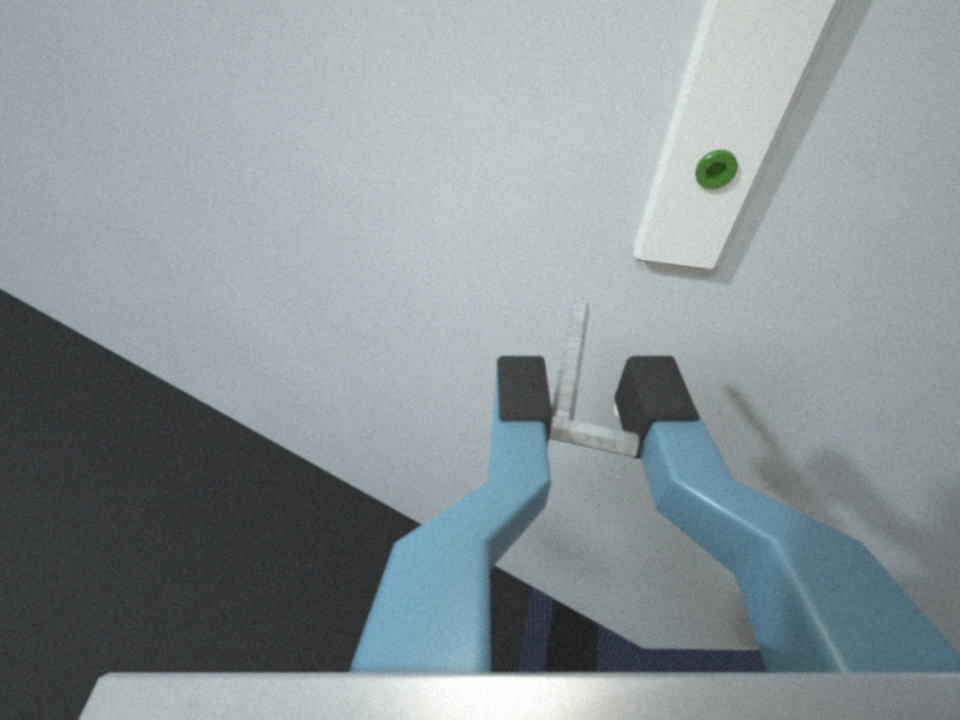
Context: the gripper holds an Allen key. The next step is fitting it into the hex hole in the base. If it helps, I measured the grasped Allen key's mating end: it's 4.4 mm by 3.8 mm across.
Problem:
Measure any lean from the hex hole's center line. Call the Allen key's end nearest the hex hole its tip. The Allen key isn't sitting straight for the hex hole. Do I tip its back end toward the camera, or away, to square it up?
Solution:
Away
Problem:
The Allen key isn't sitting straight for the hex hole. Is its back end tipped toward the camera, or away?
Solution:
Toward
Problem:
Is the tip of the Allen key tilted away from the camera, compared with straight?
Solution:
Yes
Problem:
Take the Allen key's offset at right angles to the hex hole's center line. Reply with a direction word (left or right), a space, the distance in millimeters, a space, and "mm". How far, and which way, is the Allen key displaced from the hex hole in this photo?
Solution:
left 32.4 mm
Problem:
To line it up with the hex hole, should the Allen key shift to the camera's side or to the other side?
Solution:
the camera's side
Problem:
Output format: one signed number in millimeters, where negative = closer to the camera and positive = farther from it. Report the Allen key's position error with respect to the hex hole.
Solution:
9.3
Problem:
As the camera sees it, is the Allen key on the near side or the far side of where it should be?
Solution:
the far side
